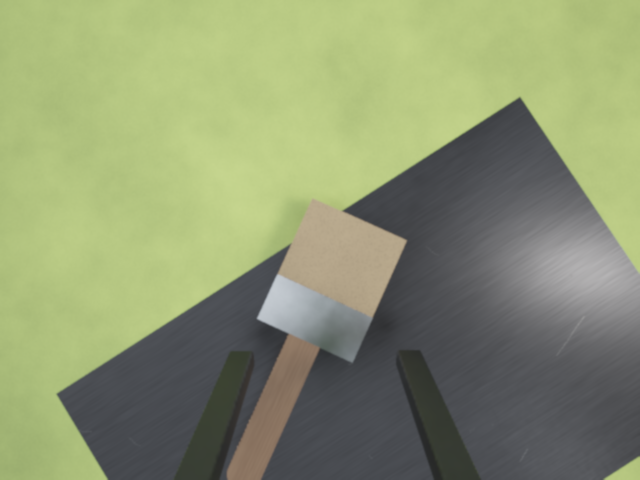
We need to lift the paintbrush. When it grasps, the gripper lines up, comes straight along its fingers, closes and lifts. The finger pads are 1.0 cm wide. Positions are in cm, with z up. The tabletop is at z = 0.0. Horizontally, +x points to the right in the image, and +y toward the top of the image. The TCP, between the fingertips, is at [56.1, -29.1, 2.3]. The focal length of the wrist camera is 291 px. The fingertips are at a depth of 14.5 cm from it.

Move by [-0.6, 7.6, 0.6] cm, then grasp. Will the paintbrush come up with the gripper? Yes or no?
No

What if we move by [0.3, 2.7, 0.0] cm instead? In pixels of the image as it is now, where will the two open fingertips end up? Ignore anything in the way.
[261, 303] and [401, 302]

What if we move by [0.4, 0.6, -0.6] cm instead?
[264, 341] and [400, 341]
